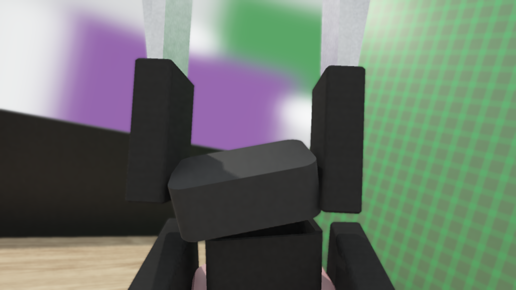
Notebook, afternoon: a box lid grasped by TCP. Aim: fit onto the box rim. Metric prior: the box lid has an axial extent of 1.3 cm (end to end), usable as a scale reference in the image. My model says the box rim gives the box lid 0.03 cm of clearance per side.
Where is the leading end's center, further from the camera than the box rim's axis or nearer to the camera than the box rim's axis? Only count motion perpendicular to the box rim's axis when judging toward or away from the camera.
nearer
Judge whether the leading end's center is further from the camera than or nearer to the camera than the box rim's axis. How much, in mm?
4.4 mm nearer
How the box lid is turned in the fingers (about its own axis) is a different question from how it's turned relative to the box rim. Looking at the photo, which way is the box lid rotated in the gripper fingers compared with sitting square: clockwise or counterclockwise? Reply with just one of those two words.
counterclockwise
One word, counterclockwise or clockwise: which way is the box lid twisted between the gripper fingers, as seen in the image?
counterclockwise
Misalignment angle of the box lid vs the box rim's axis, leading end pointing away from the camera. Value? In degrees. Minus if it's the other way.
9
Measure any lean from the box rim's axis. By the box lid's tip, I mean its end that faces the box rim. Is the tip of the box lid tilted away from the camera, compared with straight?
Yes
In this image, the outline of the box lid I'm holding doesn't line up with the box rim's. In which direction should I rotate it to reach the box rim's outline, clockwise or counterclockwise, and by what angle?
Counterclockwise, 2°.
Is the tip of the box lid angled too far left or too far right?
Too far right
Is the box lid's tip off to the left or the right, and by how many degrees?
The right, 8°
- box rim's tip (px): [261, 224]
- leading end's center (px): [249, 209]
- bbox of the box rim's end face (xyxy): [204, 210, 325, 241]
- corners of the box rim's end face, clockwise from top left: [206, 216], [306, 210], [325, 234], [204, 241]
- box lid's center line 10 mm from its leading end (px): [242, 171]
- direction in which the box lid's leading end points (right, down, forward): [0.15, 0.94, 0.31]
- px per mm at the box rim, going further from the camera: 1.5
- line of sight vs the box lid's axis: 61°
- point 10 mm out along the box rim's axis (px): [261, 186]
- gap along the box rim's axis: 5.6 mm
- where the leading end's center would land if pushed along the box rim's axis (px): [250, 231]
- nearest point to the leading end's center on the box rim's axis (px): [261, 203]
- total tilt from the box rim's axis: 12°
